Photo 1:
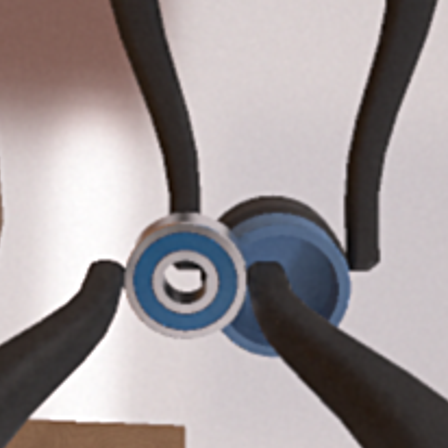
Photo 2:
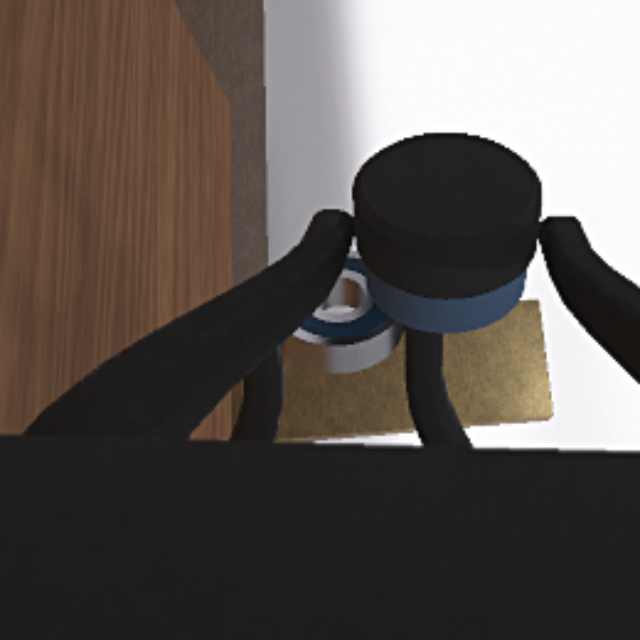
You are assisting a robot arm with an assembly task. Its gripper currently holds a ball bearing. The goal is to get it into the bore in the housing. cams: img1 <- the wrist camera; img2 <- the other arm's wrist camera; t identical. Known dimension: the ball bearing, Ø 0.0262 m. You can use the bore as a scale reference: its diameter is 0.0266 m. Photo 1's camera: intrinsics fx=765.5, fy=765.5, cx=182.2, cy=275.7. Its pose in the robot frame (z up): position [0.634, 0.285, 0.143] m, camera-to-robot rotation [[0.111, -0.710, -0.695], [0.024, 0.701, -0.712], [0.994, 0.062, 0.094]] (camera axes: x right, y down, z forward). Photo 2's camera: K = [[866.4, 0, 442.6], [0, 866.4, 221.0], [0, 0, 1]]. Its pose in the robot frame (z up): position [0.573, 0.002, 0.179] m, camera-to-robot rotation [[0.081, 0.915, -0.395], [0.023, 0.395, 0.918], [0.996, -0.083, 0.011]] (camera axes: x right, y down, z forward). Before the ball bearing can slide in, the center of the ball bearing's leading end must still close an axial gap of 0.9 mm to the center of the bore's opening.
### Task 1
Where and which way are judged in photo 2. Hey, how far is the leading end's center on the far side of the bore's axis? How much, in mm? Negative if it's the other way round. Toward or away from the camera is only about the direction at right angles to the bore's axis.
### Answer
-3.6

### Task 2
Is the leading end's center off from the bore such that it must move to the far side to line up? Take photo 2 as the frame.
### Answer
yes

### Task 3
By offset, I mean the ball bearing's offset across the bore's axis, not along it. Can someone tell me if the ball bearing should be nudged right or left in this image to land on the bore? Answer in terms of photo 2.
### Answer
It should be nudged right.

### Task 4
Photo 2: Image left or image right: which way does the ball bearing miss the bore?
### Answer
Image left
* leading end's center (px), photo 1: x=186, y=270
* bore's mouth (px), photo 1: x=279, y=292
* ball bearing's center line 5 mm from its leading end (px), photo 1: x=185, y=277
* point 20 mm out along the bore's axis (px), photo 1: x=291, y=325
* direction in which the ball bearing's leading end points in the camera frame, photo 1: [0.04, -0.32, 0.95]
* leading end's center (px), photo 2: x=338, y=295
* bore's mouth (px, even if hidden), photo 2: x=445, y=275
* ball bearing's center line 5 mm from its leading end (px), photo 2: x=339, y=312
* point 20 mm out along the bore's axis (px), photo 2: x=444, y=342
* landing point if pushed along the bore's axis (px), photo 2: x=338, y=292
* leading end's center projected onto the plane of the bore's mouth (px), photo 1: x=186, y=269

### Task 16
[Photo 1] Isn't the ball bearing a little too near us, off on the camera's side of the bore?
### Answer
Yes

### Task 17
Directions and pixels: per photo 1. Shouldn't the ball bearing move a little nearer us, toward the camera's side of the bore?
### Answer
No
